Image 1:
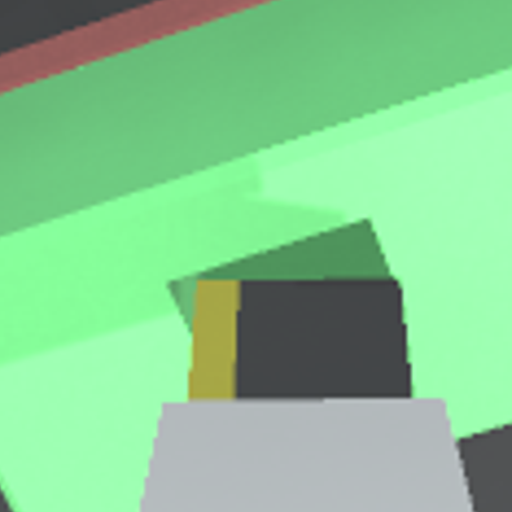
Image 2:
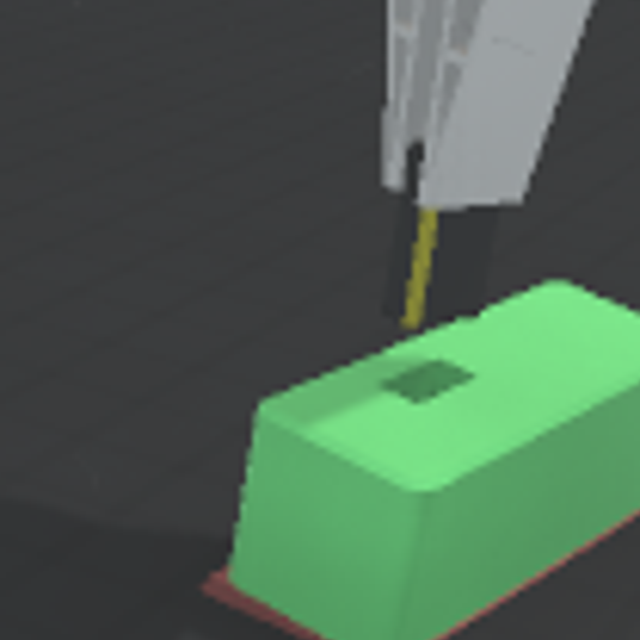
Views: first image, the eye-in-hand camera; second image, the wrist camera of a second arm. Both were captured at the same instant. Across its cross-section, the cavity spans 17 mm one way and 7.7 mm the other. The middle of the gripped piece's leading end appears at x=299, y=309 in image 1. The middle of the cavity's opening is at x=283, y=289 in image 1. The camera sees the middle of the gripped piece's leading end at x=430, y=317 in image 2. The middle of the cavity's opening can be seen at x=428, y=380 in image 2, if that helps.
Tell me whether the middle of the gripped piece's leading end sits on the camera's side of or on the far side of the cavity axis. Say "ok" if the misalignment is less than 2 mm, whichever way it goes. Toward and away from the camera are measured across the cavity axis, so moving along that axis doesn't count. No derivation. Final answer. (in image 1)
Camera's side
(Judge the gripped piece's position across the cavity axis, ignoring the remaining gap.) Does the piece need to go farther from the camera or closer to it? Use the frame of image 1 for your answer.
Farther from the camera, by 4 mm.
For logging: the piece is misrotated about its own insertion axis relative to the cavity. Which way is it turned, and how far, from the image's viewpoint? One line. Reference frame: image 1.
clockwise 19 degrees
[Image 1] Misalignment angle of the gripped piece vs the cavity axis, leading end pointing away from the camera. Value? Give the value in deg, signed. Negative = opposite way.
2
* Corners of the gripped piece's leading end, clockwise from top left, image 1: x=196, y=278, x=400, y=275, x=399, y=341, x=199, y=344
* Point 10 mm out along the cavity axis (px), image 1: x=285, y=360
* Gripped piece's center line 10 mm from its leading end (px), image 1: x=300, y=384
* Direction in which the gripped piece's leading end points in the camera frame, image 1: [0.00, -0.45, 0.89]
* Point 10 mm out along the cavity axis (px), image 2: x=440, y=320
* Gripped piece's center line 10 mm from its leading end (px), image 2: x=441, y=256
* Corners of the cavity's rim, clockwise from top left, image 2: x=375, y=384, x=438, y=357, x=478, y=376, x=417, y=404
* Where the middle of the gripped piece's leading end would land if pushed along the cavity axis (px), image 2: x=419, y=369
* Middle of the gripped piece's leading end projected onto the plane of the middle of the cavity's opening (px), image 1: x=297, y=249
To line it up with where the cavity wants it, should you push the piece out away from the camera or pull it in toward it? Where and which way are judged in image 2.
Pull in
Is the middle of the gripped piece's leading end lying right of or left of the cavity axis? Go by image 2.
Left
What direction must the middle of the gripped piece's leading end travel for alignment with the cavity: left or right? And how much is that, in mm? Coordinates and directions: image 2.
2 mm right
